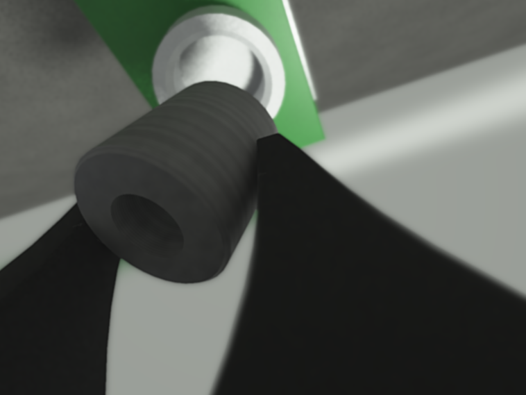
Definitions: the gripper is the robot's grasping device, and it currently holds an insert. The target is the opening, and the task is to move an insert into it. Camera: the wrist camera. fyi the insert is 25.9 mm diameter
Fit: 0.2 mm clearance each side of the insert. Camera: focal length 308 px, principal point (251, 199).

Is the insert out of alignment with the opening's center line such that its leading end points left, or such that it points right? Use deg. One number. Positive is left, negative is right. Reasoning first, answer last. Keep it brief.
Leading end at (221, 143)
20 mm back along its center line: (172, 198)
If it were straight, that would be at (215, 211)
The difference has a component of 44.5 px left
At about 6.2 px/mm, that's 44.5 / 6.2 = 7.2 mm
Its tail end leans asin(7.2 / 20) = 21° that way, so its leading end points right
So: -21
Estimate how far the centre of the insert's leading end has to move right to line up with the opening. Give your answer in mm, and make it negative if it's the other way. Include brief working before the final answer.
Leading end at (221, 143), opening at (219, 87)
Gap along the axis ≈ 30.6 mm
Pushed straight in, it lands at (227, 82)
Its miss has a component of 7.1 px right
Scale that way ≈ 3.55 px/mm
Offset = 7.1 / 3.55 = 2.0 mm
So: -2.0
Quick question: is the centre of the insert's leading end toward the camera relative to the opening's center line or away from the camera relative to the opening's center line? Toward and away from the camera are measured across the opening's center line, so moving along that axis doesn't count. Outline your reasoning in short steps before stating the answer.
Leading end at (221, 143), opening at (219, 87)
Gap along the axis ≈ 30.6 mm
Pushed straight in, it lands at (227, 82)
Its miss has a component of 6.6 px toward the camera
Scale that way ≈ 3.42 px/mm
Offset = 6.6 / 3.42 = 1.9 mm
So: Toward
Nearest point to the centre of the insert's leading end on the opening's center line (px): (211, 149)
